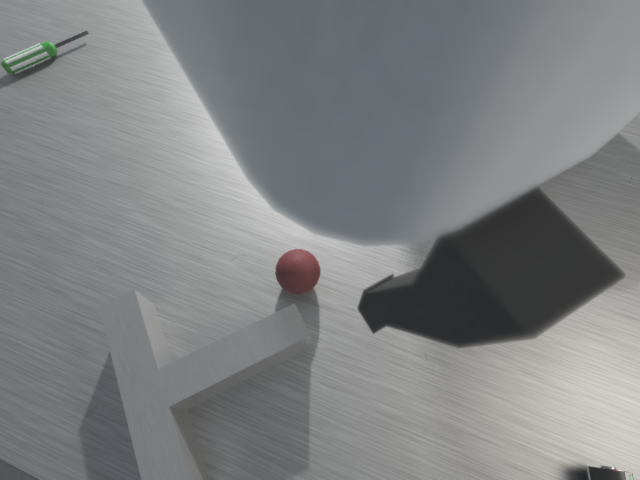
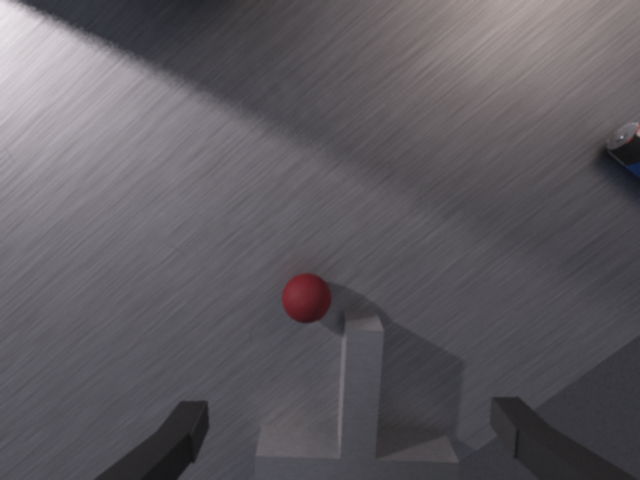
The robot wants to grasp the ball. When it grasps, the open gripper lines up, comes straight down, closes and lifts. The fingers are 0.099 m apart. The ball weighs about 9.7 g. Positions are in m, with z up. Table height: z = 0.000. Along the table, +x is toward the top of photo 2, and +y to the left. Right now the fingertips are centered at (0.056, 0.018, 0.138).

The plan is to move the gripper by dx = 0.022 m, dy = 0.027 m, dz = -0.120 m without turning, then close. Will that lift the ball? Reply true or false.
false

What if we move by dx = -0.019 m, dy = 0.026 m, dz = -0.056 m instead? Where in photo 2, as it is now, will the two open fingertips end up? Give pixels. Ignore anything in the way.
(185, 383) and (387, 380)

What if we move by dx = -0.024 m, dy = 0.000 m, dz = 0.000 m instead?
(211, 474) and (485, 471)

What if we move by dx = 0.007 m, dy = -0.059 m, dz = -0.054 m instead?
(361, 334) and (570, 332)

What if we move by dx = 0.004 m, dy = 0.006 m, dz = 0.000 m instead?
(190, 403) and (473, 399)
